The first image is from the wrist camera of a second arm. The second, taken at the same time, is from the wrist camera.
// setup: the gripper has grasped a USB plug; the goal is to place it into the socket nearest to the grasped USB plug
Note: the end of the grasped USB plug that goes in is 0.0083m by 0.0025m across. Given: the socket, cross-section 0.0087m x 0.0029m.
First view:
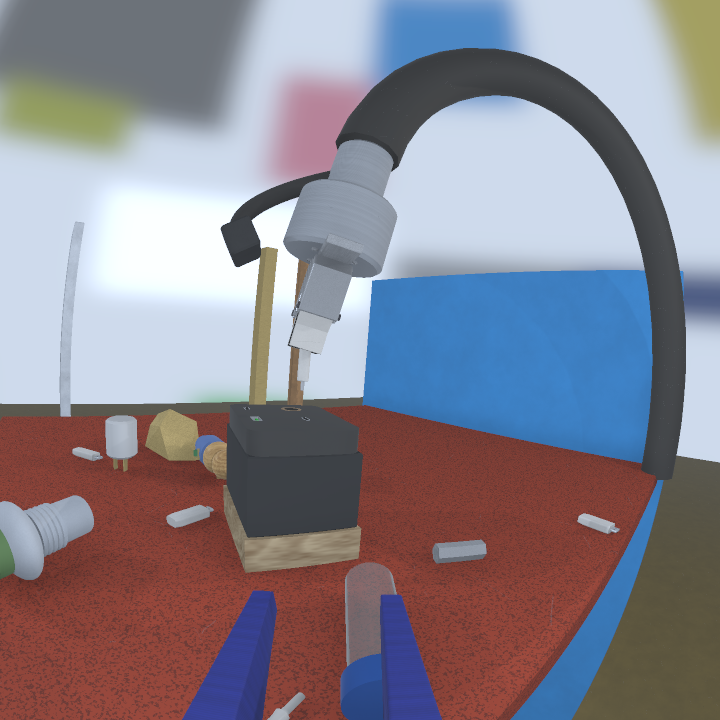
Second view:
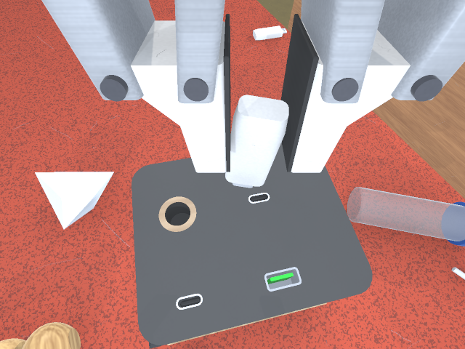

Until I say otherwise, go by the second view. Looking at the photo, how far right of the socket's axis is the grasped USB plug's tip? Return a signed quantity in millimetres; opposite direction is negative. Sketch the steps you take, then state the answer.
Tip at (242, 184), socket at (259, 197)
Gap along the axis ≈ 19.6 mm
Pushed straight in, it lands at (239, 203)
Its miss has a component of 17.7 px left
Scale that way ≈ 2.19 px/mm
Offset = 17.7 / 2.19 = 8.1 mm
=> -8.1
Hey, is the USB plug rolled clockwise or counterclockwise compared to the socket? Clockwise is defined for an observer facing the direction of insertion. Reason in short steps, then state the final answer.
Across its tip, its midline runs from (232, 182) to (253, 185)
Matched to the socket, that would run from (232, 186) to (252, 182)
So it's rolled about 20° clockwise
=> Clockwise
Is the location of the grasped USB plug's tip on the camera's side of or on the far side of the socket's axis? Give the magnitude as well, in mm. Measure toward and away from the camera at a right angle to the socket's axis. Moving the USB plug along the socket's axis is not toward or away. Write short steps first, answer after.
The second view: tip at (242, 184), socket at (259, 197)
The first view: tip at (302, 389), socket at (305, 418)
Let g be the gap along the axis, d the offset away from the second view's camera, and s the offset to the right in the second view
s ≈ -8.1 mm
In the second view it looks 3.0 mm out along the axis: 0.42 g + 0.9 d + 0.07 s = 3.0
In the first view it looks 21.0 mm out along the axis: 0.98 g - 0.03 d - 0.19 s = 21.0
Solving: g = 19.7 mm, d = -5.2 mm
=> Camera's side, 5.2 mm
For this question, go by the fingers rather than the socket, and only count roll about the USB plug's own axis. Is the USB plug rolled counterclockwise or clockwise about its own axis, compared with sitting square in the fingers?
Clockwise
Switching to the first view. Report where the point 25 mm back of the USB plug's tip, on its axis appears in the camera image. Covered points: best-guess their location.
(304, 355)
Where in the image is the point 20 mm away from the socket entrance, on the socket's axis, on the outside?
(307, 391)
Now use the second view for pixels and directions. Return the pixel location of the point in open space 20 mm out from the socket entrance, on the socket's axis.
(265, 177)
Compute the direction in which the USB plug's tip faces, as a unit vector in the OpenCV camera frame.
[-0.09, 0.49, 0.87]
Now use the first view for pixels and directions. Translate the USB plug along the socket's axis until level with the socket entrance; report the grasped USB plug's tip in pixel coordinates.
(300, 416)
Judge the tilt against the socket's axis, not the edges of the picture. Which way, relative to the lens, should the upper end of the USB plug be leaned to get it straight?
Away from the lens
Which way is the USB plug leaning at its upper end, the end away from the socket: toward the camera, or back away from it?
Toward the camera
